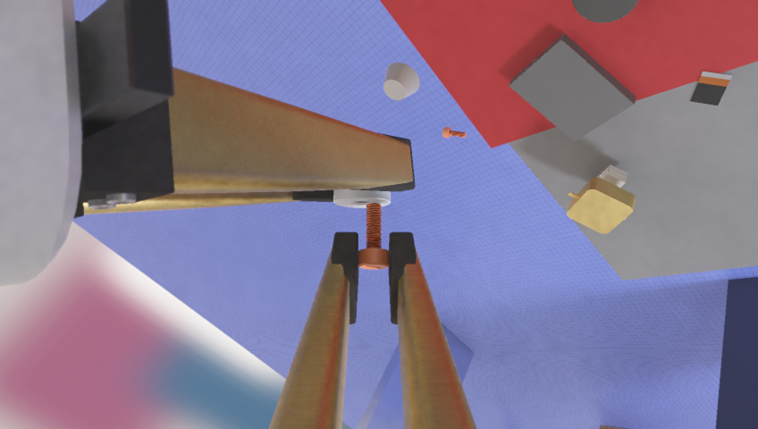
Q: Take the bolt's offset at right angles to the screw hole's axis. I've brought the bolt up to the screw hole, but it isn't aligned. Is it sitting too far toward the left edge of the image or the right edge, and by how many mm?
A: The right edge, 4.5 mm
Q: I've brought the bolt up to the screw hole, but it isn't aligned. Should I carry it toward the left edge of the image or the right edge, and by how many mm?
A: The left edge, 4.5 mm
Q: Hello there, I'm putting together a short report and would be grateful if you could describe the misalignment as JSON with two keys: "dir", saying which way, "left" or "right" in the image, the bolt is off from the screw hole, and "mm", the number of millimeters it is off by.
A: {"dir": "right", "mm": 4.5}
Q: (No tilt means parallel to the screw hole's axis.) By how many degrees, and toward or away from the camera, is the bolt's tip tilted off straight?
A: 8 degrees, away from the camera.
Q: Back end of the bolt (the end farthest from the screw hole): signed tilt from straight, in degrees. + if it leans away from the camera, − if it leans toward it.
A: -8°
